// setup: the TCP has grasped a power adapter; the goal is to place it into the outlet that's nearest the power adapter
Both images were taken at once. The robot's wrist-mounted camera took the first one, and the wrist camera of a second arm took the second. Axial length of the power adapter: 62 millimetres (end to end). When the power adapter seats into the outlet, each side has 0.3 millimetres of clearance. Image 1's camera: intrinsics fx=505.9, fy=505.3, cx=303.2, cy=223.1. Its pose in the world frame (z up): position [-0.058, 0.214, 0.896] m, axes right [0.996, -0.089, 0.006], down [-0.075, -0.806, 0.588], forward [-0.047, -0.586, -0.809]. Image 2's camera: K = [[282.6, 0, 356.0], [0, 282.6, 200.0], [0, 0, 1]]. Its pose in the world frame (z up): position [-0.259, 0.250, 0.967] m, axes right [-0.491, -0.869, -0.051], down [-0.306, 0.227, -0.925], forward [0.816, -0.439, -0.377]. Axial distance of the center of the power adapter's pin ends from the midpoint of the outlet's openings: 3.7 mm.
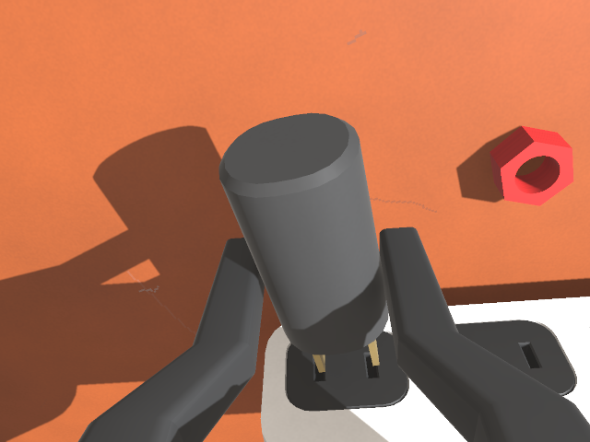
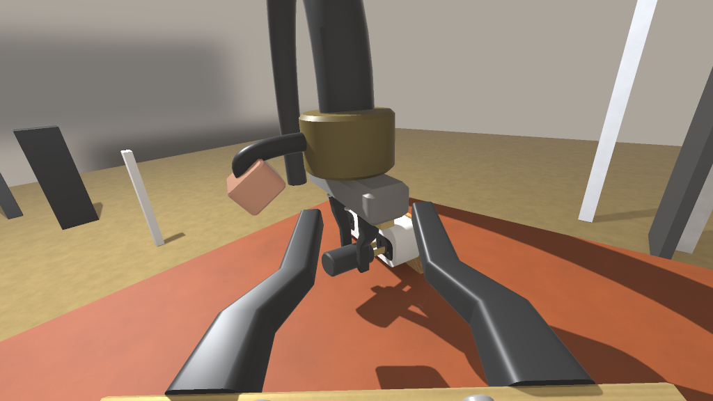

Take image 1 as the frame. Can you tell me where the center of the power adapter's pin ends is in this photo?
(348, 357)
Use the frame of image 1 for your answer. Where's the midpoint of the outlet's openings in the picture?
(345, 366)
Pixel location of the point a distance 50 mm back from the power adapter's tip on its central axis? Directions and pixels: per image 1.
(302, 201)
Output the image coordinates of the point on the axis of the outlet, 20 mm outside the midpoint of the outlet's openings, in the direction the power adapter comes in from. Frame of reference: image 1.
(341, 308)
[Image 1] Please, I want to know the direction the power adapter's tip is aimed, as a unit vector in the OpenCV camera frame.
[0.22, 0.72, 0.66]
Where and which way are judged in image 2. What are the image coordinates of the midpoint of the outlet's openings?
(384, 246)
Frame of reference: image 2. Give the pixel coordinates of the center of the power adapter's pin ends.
(380, 246)
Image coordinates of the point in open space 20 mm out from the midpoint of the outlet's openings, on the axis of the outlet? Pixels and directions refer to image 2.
(366, 252)
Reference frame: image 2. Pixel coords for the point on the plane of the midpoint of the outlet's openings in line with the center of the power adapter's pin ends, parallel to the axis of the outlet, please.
(383, 245)
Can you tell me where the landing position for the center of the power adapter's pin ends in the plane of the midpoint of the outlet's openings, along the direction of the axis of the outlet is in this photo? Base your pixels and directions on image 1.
(348, 367)
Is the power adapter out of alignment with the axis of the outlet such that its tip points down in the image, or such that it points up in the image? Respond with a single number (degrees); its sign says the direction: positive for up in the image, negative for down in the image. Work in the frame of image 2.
-1
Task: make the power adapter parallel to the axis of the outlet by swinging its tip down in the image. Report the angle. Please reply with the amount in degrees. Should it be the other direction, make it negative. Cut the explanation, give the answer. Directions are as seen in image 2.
-1
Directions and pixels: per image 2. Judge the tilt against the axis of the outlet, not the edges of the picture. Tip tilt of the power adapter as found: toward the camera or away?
As found, the tip is tilted 10° away from the camera.
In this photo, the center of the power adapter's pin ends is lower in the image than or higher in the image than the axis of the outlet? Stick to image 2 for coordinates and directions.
higher
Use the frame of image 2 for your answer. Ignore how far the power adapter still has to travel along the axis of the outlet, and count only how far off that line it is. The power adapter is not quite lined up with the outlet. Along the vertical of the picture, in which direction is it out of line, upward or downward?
Upward
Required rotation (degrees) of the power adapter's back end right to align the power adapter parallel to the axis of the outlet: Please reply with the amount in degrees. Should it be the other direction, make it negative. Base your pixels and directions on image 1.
7
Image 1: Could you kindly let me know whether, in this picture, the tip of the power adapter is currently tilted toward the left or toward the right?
The tip is tilted toward the right.
